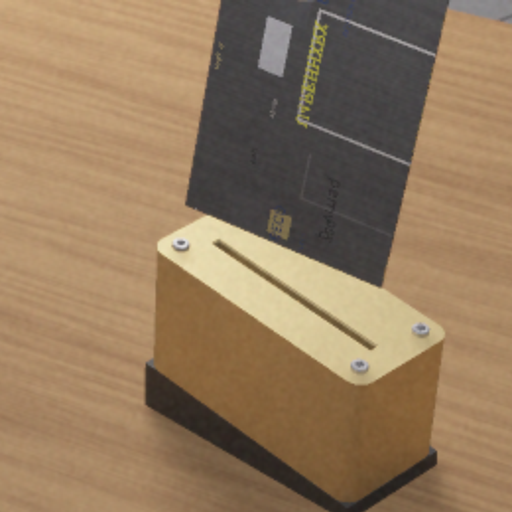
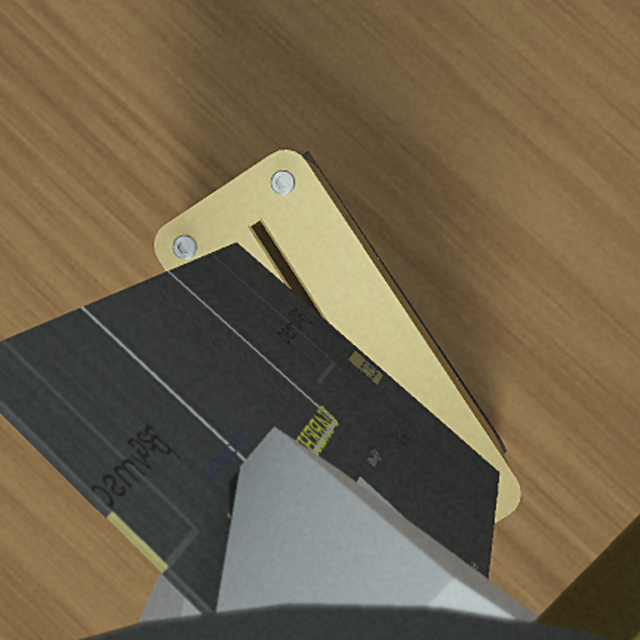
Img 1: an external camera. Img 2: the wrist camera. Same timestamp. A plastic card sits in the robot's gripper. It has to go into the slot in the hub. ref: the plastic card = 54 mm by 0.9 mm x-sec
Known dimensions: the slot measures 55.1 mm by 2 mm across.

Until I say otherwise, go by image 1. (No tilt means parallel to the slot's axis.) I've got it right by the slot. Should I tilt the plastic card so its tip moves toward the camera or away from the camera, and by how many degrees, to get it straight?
Tip away from the camera, 7.3°
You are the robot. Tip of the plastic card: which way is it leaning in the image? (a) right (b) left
b
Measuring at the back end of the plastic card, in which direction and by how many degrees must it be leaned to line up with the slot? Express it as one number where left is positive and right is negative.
+6.4°
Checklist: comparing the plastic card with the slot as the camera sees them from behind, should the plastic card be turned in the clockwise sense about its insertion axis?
Yes
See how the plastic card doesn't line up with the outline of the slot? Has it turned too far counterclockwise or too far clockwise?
counterclockwise
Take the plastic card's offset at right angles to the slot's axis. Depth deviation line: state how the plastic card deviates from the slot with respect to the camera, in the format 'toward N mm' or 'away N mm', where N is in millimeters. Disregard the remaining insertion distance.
toward 3.3 mm
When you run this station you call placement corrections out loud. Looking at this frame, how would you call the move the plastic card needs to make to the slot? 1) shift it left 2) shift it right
2
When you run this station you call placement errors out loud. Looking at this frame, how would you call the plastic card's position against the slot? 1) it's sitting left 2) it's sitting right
1
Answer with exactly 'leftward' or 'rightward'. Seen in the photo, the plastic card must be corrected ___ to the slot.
rightward
